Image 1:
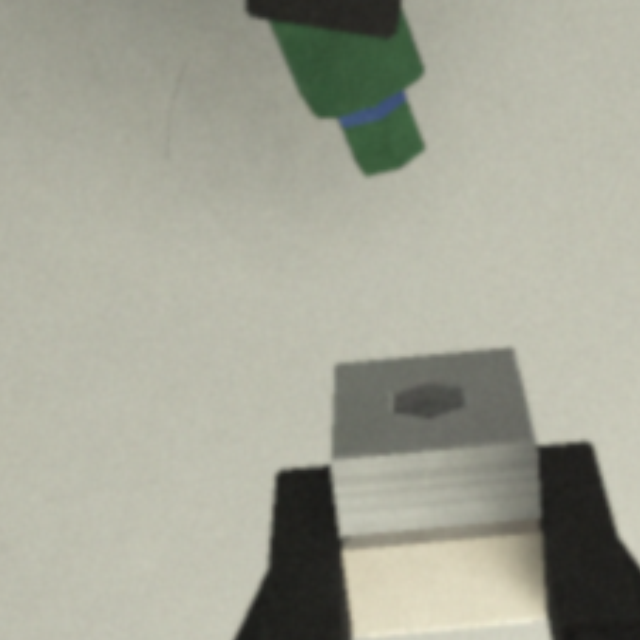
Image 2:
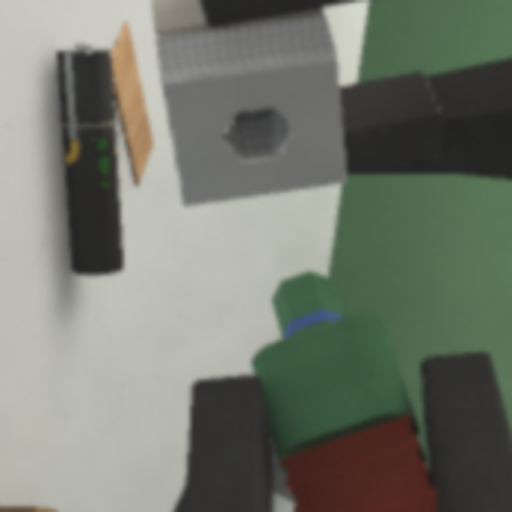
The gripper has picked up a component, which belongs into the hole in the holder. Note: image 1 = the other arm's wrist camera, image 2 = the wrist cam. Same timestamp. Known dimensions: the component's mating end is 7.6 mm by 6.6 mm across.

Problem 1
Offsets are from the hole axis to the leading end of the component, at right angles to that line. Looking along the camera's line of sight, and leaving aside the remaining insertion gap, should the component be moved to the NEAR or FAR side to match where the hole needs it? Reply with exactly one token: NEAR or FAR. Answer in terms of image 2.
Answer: NEAR

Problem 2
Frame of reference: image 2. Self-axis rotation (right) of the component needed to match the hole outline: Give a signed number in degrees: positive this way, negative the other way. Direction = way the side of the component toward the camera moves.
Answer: +12

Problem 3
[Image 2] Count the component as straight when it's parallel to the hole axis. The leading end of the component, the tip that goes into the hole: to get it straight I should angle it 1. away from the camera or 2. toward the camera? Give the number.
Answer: 1

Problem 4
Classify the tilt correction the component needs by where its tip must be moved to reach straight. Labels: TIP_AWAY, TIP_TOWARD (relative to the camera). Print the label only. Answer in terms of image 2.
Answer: TIP_AWAY

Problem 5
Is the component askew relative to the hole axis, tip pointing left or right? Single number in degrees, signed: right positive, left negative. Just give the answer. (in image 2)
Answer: -5

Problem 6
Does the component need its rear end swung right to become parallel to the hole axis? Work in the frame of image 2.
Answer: no
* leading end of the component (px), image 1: (391, 157)
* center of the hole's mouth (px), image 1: (428, 397)
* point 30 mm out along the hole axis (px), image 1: (403, 124)
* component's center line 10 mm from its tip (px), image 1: (353, 64)
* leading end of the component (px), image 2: (301, 287)
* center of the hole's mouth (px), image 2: (258, 136)
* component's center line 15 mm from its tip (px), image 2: (335, 400)
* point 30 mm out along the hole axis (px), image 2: (289, 297)
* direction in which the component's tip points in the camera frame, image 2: [-0.27, -0.84, 0.48]
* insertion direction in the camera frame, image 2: [-0.16, -0.70, 0.70]
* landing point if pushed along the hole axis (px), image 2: (271, 143)
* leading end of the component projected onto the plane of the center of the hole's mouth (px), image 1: (415, 405)

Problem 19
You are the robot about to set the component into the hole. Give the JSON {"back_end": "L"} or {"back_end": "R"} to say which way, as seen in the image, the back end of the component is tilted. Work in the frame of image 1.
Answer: {"back_end": "L"}

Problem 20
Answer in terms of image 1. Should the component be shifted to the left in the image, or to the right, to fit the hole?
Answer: It should be shifted to the right.

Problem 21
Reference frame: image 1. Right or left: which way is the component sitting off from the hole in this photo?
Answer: left
